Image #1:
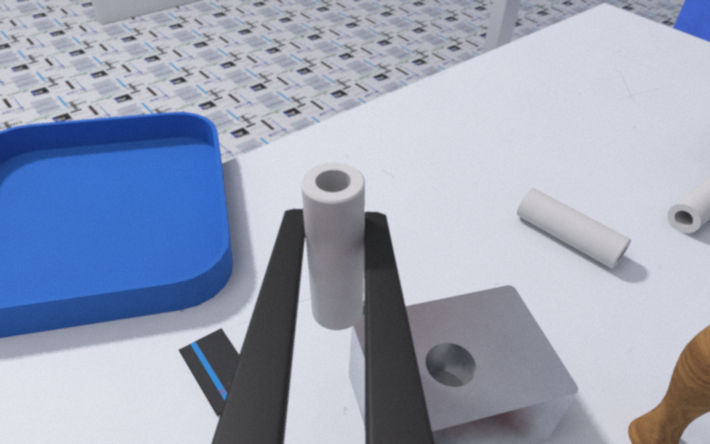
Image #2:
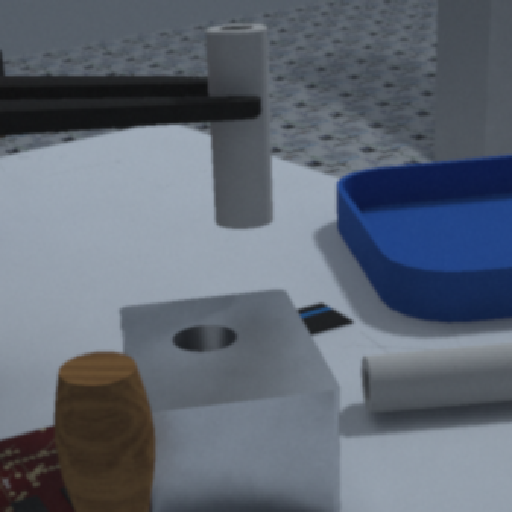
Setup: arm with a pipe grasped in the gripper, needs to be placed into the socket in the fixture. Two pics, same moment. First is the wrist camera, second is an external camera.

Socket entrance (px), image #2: (204, 338)
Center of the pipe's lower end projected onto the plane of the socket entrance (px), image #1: (336, 343)
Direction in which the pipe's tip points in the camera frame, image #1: [0.00, 0.73, 0.68]
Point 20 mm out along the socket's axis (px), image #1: (460, 329)
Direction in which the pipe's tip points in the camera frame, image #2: [0.06, 0.92, 0.39]

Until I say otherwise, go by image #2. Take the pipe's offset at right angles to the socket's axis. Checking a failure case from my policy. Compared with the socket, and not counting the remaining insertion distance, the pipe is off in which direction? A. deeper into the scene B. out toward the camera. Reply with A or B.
A

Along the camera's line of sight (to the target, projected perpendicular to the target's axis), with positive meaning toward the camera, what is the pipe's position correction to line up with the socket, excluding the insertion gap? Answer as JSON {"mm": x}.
{"mm": 38.8}
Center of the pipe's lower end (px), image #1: (337, 309)
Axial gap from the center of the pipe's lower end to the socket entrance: 19.4 mm
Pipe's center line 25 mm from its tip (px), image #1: (335, 257)
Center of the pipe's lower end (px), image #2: (244, 220)
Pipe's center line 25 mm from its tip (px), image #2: (240, 135)

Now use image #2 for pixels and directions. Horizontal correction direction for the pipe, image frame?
left

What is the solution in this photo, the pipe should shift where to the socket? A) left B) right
A
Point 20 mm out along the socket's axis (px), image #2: (200, 269)

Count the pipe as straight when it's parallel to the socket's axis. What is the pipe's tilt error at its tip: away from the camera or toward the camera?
The tip is off by 3° toward the camera.

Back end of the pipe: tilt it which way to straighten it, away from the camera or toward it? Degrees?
Toward the camera, 3°
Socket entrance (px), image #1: (450, 364)
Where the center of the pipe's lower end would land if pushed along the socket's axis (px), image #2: (247, 282)
